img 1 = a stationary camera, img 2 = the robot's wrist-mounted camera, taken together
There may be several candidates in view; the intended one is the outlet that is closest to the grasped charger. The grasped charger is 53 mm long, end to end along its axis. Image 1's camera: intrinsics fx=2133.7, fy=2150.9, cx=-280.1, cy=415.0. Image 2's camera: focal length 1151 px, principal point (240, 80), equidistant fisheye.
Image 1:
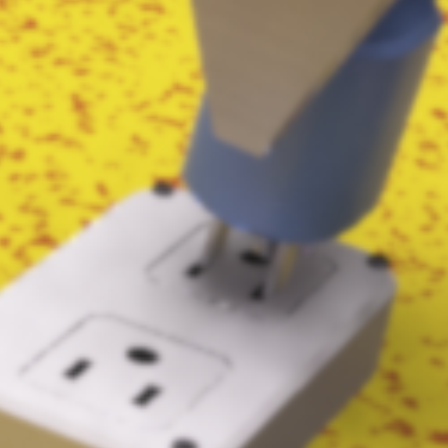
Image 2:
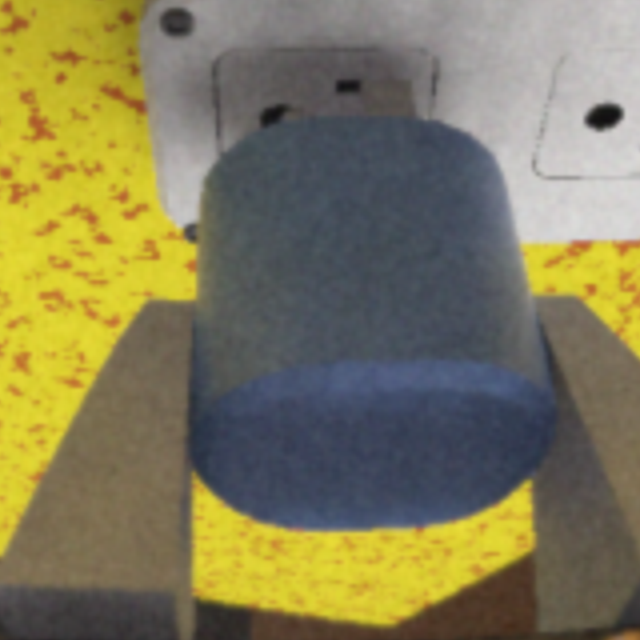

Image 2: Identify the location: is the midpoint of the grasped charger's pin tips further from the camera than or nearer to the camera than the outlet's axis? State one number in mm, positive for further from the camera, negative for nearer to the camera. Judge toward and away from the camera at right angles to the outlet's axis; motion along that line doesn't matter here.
-2.9
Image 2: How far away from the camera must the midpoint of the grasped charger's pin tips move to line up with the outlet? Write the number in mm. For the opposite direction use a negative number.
2.9
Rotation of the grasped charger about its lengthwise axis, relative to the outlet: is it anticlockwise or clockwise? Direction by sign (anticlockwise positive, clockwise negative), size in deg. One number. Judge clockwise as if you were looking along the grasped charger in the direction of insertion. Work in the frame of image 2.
-1
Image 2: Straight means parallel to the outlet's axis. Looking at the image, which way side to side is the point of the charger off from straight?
Left
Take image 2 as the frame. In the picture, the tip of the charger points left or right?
left
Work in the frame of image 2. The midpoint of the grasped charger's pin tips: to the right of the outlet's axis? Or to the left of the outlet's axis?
right
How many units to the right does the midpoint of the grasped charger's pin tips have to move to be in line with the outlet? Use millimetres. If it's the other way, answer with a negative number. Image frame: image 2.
-2.6
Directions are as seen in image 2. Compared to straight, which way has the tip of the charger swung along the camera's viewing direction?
Away from the camera
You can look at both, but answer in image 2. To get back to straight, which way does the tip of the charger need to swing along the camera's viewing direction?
Toward the camera
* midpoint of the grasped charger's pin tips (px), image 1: (254, 265)
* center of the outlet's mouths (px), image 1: (241, 269)
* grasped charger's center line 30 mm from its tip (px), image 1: (301, 117)
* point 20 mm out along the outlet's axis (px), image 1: (261, 168)
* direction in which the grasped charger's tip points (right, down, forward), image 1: [-0.12, 0.79, 0.60]
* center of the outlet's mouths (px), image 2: (324, 119)
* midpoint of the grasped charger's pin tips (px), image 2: (343, 119)
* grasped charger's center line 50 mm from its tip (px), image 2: (373, 443)
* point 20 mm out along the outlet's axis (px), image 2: (328, 238)
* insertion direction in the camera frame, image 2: [0.02, -0.72, 0.70]
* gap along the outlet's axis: 2.8 mm
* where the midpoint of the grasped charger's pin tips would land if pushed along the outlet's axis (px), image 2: (342, 103)
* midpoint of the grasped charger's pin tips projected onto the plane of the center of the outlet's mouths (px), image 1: (251, 280)
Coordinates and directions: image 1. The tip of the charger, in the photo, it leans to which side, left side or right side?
left
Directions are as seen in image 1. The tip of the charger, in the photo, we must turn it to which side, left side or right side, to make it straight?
right
